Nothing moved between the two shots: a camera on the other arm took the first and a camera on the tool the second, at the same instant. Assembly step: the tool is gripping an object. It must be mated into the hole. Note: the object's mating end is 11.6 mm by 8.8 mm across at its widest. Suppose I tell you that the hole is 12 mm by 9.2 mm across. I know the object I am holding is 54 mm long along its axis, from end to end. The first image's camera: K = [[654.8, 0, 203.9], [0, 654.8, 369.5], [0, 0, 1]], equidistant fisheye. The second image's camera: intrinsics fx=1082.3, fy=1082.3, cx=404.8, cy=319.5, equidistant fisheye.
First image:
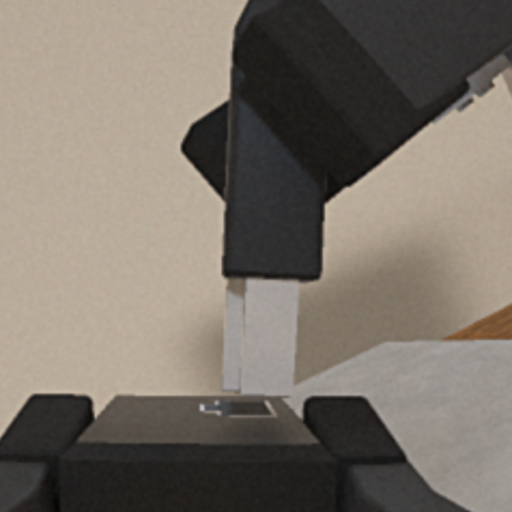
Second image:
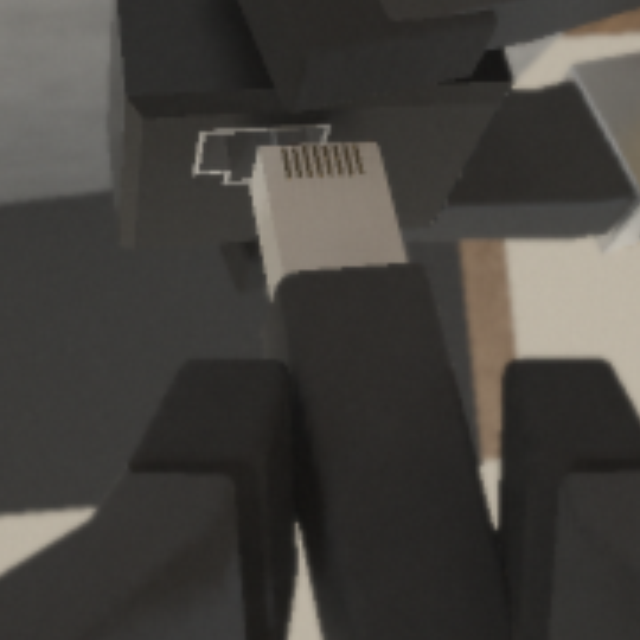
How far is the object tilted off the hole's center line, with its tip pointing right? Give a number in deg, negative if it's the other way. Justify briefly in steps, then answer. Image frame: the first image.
Tip at [262, 391]
30 mm back along its center line: [273, 168]
If it were straight, that would be at [264, 168]
The difference has a component of 8.8 px right
At about 7.45 px/mm, that's 8.8 / 7.45 = 1.2 mm
Its tail end leans asin(1.2 / 30) = 2° that way, so its tip points left
Answer: -2
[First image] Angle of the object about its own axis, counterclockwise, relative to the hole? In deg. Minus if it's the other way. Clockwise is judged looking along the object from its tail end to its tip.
-1
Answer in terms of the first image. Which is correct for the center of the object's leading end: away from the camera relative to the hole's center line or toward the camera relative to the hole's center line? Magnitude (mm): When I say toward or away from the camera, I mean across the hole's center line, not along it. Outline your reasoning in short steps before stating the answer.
The first image: tip at [262, 391], hole at [244, 408]
The second image: tip at [312, 161], hole at [260, 149]
Let g be the gap along the axis, d the offset away from the first image's camera, and s the offset to the right in the first image
s ≈ 2.5 mm
In the first image it looks 2.3 mm out along the axis: 0.99 g + 0.16 d = 2.3
In the second image it looks 4.7 mm across the axis (right is positive): -0.95 d + 0.31 s = 4.7
Solving: g = 3.0 mm, d = -4.1 mm
Answer: Toward, 4.1 mm
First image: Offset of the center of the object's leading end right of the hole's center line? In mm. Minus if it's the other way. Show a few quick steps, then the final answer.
Tip at [262, 391], hole at [244, 408]
Gap along the axis ≈ 3.0 mm
Pushed straight in, it lands at [262, 413]
Its miss has a component of 18.2 px right
Scale that way ≈ 7.23 px/mm
Offset = 18.2 / 7.23 = 2.5 mm
Answer: 2.5
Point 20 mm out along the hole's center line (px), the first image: [245, 265]
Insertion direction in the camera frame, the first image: [-0.01, 0.99, 0.10]
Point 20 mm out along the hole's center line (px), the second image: [294, 333]
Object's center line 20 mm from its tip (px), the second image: [352, 346]
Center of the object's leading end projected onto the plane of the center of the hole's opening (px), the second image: [306, 135]
